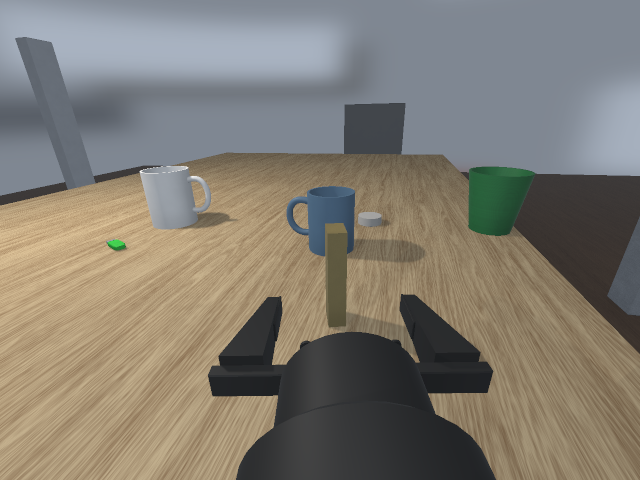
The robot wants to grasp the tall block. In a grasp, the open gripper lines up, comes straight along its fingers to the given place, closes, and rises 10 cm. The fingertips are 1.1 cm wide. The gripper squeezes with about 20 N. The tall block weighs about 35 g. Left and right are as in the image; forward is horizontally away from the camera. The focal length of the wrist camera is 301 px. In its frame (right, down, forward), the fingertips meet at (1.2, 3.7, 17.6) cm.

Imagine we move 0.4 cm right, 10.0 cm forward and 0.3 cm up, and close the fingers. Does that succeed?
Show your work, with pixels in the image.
Open fingertips: (299, 235) and (376, 234)
Their height above the table: 8.7 cm
Way in: clear.
The fingers overlap it by 1.7 cm from their tips.
Width at the pads: 1.7 cm
Once gripped, the pads press on it head-on.
Weight: about 35 g
Center of mass: (335, 276)
The pads can hold that.
Answer: Yes
